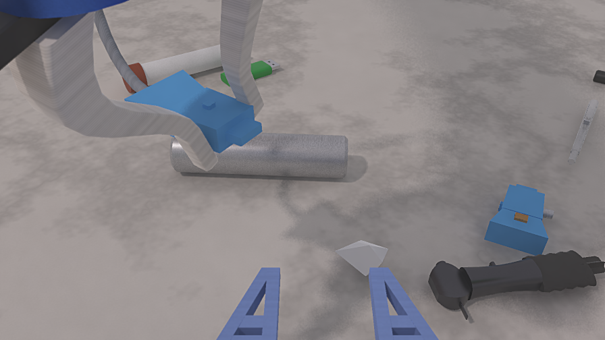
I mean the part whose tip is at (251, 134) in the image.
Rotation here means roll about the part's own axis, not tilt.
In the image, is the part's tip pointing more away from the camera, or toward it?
Toward

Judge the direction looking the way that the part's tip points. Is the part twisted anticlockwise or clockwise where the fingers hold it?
Anticlockwise

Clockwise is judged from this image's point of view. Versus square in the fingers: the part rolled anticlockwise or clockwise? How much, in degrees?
Clockwise, 22 deg

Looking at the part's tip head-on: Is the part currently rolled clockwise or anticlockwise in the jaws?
Clockwise
